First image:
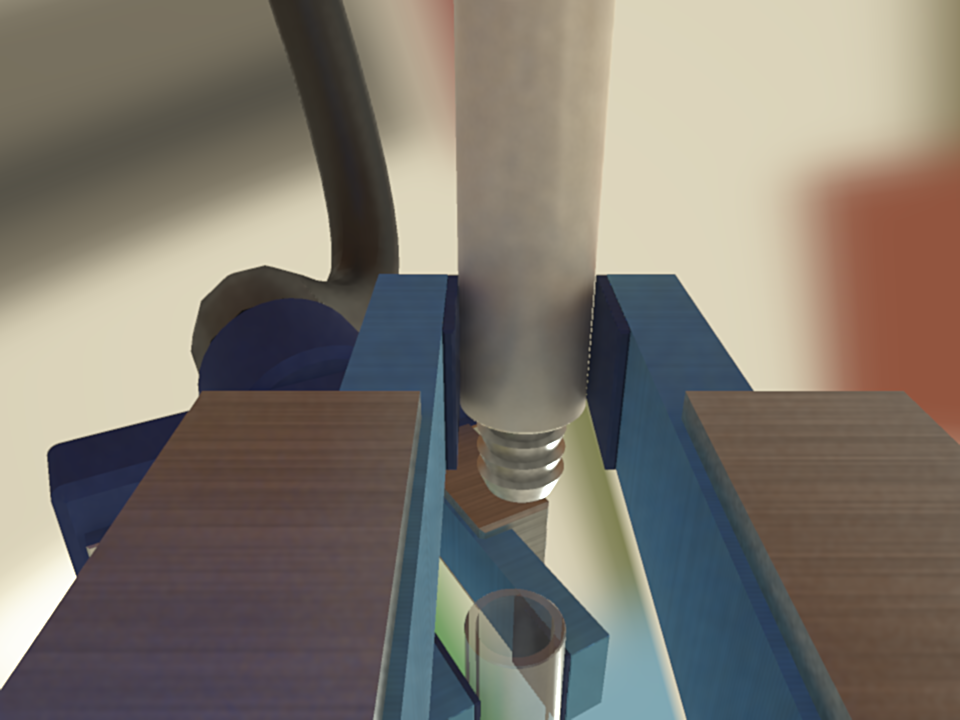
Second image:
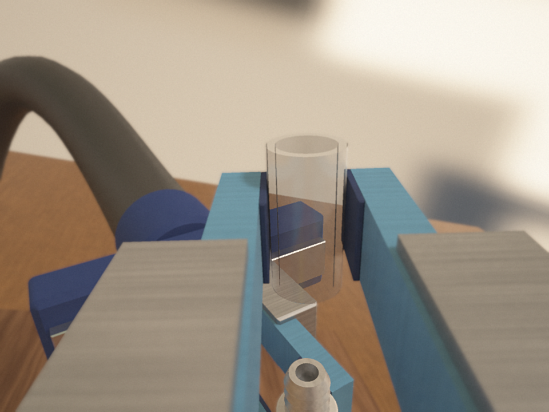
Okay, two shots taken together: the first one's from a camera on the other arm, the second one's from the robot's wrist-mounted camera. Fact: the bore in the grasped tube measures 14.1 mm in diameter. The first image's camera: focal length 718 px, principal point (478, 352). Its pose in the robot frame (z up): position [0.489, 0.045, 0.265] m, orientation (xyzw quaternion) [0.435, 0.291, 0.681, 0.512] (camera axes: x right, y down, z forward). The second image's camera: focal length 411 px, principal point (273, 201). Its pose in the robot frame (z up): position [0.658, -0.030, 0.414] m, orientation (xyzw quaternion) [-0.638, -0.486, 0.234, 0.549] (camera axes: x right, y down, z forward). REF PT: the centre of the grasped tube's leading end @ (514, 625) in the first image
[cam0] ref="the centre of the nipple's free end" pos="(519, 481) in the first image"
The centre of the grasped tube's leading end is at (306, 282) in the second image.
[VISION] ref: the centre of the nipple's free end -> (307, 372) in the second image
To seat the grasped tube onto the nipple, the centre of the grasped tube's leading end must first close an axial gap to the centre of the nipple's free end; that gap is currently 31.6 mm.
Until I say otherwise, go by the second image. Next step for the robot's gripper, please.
It's lined up and straight, so guide it straight on.
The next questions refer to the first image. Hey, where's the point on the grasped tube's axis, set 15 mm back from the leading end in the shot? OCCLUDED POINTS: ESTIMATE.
(513, 682)
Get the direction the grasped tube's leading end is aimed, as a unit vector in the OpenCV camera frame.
[0.00, -0.89, -0.45]
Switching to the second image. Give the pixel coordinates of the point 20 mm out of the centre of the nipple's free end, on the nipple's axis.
(307, 317)
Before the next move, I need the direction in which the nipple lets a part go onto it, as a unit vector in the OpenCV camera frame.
[0.03, 0.91, 0.41]
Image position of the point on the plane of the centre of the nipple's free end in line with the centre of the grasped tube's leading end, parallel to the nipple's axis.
(306, 372)
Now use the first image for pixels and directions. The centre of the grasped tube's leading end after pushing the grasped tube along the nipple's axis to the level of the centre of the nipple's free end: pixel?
(519, 481)
